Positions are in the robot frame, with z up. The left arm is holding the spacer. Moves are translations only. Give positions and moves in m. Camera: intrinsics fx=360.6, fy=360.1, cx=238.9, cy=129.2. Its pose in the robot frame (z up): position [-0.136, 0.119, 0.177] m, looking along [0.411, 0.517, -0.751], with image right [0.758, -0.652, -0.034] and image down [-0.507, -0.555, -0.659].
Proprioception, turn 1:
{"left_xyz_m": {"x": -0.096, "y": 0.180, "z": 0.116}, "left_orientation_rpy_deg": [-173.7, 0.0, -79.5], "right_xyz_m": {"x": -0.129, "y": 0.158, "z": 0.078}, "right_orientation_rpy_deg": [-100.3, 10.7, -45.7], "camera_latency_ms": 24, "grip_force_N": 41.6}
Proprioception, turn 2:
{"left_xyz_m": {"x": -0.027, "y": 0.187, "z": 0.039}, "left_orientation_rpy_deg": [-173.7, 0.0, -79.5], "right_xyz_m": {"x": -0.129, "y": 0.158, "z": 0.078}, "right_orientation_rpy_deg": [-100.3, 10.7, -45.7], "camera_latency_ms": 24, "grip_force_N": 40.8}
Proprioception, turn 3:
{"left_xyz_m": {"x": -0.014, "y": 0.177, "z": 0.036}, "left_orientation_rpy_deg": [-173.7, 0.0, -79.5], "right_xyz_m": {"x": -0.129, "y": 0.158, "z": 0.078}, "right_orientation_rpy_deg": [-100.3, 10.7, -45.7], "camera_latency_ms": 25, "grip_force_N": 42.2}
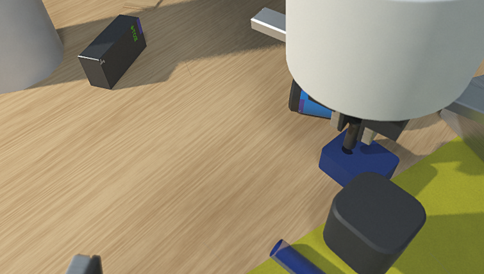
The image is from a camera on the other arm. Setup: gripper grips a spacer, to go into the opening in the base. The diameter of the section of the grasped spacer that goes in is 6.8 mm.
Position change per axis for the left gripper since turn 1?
{"x": 0.082, "y": -0.003, "z": -0.080}

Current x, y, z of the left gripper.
{"x": -0.014, "y": 0.177, "z": 0.036}

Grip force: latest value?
42.2 N

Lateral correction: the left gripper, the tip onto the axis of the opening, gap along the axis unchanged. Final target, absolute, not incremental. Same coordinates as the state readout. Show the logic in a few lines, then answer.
Now at {"x": -0.014, "y": 0.177, "z": 0.036}
Move by {"x": 0.002, "y": 0.000, "z": 0.000}
x: -0.014 + 0.002 = -0.012
y: 0.177 + 0.000 = 0.177
z: 0.036 + 0.000 = 0.036
Answer: {"x": -0.012, "y": 0.177, "z": 0.036}

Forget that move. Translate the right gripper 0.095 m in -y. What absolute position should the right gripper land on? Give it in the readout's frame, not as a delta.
{"x": -0.129, "y": 0.063, "z": 0.078}
